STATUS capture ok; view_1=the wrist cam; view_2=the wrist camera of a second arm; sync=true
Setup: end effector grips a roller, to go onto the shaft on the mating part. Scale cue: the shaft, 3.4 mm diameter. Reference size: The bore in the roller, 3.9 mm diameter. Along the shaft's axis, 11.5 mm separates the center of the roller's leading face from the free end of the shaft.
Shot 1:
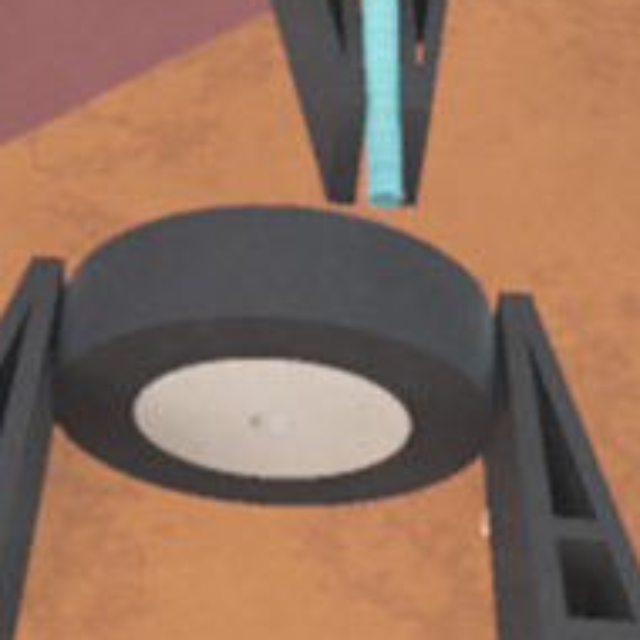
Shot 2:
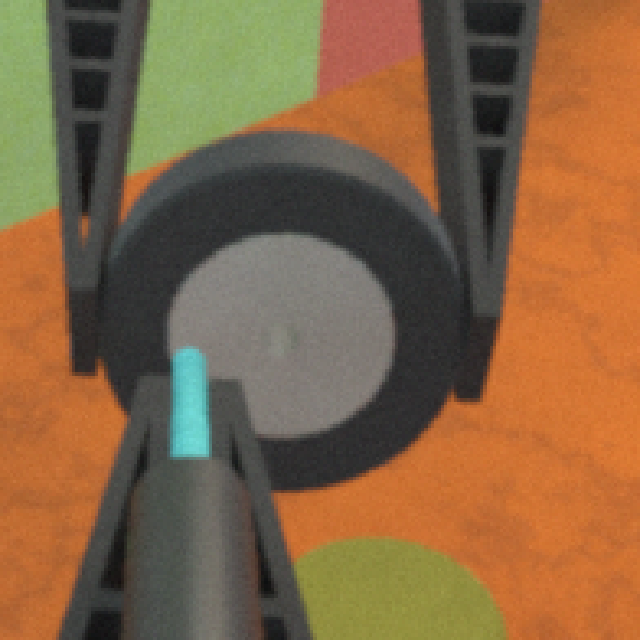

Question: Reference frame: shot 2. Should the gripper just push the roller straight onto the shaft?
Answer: Not yet. Tilt the roller's tail end 3 degrees left and 5 degrees away from the camera, pivoting on its leading end. Shift the roller 9.8 mm left and 2.9 mm towards the camera. Then push it straight on.
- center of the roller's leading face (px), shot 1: [278, 312]
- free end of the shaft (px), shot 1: [384, 200]
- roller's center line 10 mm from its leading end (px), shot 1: [272, 409]
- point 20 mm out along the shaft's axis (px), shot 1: [388, 395]
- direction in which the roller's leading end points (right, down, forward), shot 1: [0.06, -0.83, 0.55]
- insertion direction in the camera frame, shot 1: [0.01, -0.88, 0.47]
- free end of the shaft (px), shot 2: [189, 363]
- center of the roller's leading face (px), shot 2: [280, 339]
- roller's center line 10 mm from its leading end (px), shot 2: [280, 299]
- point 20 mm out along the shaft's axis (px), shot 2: [188, 295]
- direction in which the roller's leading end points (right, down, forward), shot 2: [-0.05, 0.41, -0.91]
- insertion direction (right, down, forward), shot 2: [0.00, 0.33, -0.95]
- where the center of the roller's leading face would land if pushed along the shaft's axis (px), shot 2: [287, 382]
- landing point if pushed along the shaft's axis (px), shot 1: [279, 203]
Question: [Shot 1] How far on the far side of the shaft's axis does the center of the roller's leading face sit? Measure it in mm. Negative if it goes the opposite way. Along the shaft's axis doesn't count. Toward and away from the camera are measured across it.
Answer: 0.6
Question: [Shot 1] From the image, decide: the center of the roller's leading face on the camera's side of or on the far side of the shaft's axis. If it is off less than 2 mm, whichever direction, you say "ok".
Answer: ok
